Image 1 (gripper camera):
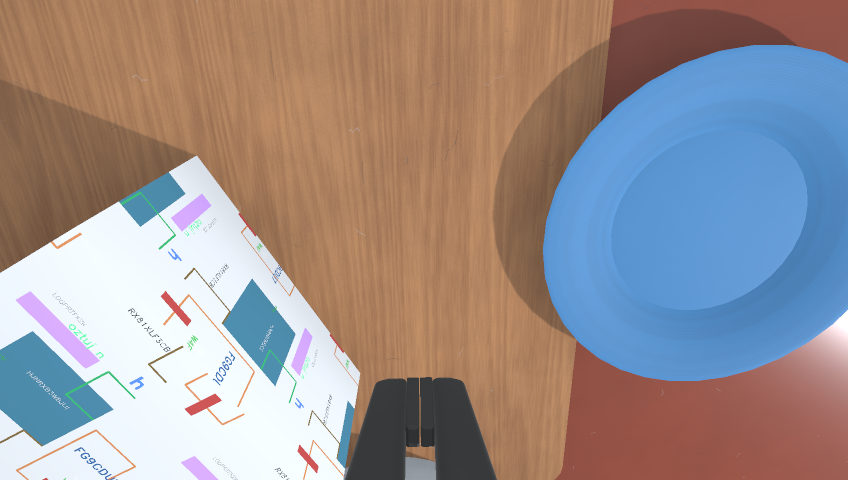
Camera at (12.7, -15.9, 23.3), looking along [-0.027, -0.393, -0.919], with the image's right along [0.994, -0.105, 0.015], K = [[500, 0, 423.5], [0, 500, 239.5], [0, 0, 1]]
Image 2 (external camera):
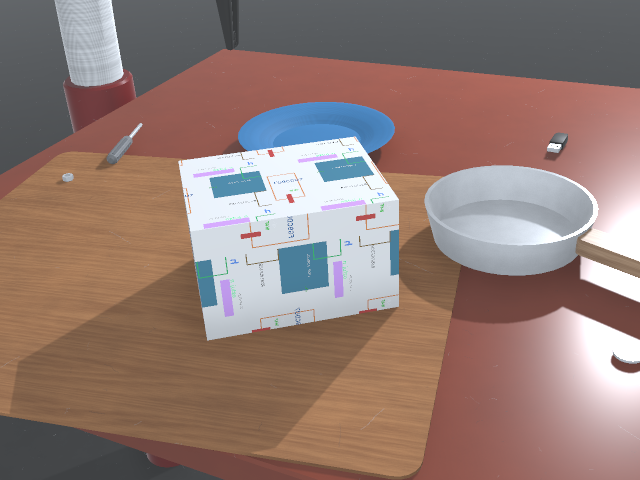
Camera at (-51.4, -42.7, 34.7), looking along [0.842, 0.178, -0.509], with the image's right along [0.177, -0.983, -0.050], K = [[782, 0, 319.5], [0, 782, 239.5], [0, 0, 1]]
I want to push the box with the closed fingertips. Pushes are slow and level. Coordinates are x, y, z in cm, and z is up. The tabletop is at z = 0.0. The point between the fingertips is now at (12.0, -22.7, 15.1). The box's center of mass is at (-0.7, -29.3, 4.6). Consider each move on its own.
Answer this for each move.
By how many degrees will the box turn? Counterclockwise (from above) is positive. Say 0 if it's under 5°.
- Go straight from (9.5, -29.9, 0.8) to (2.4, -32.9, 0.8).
-24
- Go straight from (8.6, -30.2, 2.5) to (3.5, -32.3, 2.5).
-21
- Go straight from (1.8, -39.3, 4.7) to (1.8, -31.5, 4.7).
8
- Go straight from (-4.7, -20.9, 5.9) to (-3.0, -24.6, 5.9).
0
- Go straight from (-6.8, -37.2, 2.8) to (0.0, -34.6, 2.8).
28
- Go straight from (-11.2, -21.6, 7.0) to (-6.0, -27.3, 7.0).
7
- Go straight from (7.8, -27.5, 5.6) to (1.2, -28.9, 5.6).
0
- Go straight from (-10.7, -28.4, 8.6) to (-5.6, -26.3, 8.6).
-15
